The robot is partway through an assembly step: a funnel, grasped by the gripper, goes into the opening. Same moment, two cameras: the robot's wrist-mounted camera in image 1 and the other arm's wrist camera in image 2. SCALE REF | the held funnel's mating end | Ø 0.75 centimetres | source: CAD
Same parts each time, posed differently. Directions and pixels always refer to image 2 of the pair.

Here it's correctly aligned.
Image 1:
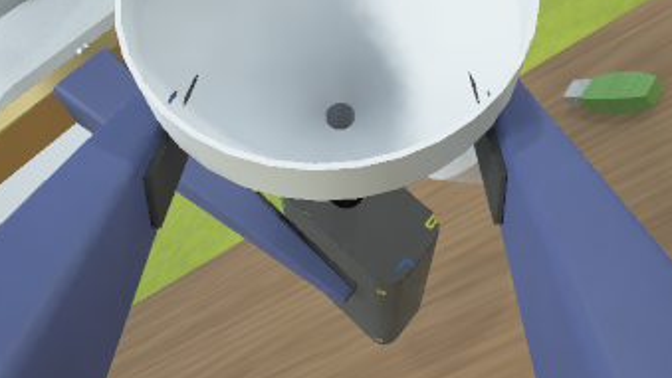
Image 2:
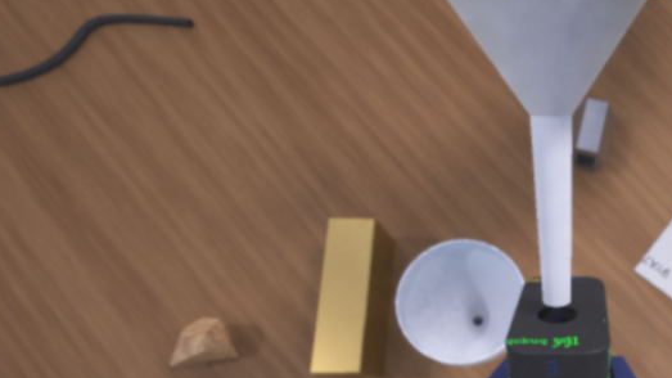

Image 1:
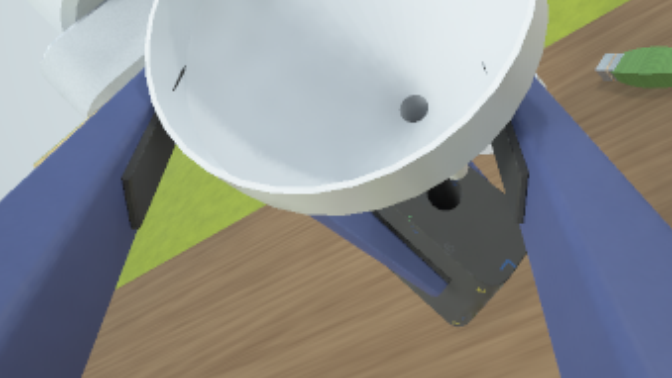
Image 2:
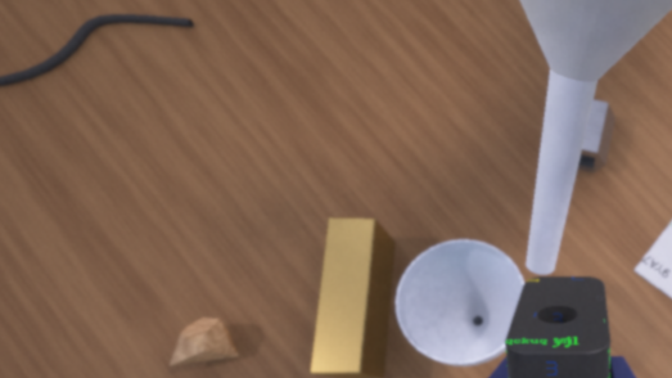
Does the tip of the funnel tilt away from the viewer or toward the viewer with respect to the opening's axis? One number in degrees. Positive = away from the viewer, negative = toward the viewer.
16
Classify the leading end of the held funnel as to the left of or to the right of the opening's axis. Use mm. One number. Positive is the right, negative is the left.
-3.2
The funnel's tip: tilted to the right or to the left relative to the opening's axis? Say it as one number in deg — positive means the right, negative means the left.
-11

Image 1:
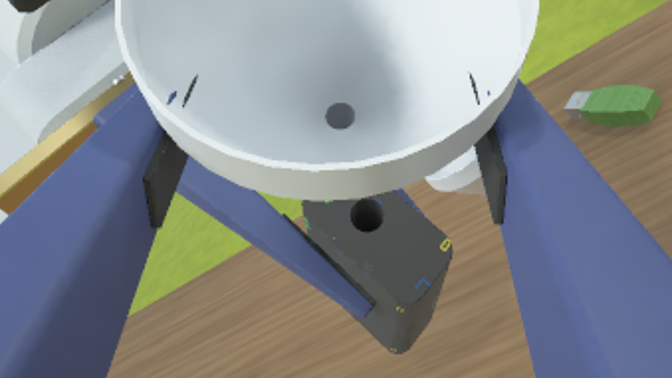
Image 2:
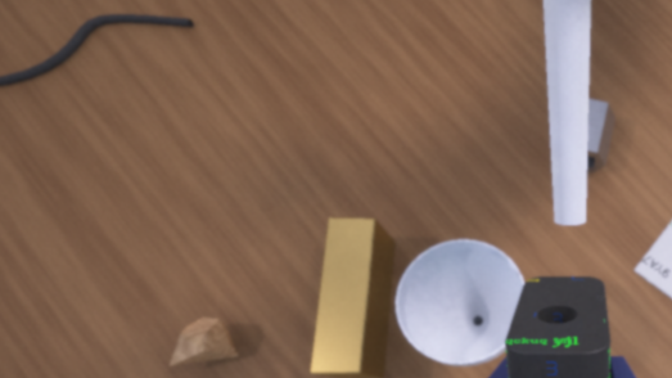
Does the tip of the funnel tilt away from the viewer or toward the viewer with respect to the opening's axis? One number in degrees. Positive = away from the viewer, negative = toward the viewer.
0
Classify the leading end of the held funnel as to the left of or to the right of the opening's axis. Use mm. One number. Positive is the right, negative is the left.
3.1
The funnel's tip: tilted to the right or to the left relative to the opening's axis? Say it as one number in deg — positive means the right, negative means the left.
0

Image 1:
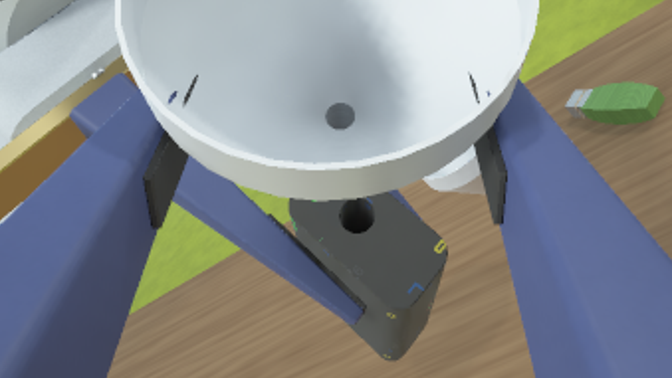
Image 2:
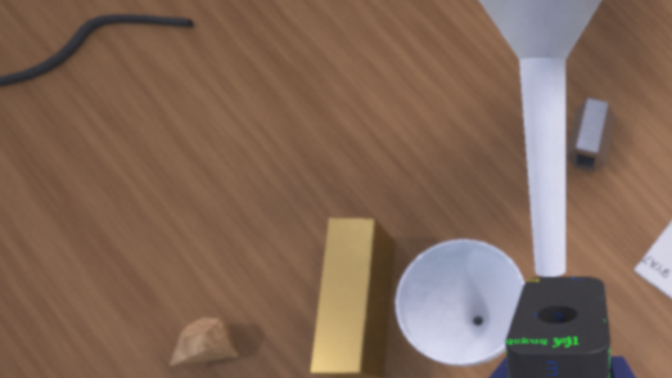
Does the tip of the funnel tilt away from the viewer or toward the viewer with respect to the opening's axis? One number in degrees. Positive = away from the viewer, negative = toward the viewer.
0
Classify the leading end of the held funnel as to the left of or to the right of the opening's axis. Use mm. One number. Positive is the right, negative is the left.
-1.1
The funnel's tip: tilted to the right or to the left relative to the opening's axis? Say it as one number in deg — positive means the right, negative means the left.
0

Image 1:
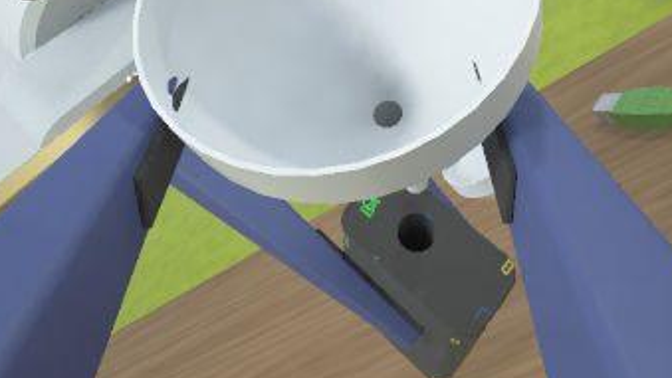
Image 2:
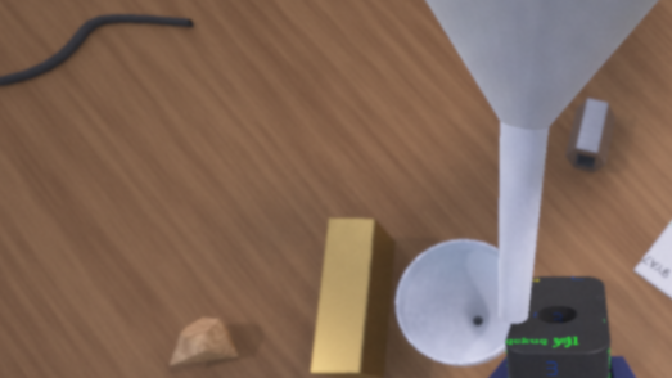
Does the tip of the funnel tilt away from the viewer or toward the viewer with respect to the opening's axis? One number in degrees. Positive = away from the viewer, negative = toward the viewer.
9
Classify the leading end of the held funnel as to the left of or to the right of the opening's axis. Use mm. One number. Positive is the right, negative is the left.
-9.4
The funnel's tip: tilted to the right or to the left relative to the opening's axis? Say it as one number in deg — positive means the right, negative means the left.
-7
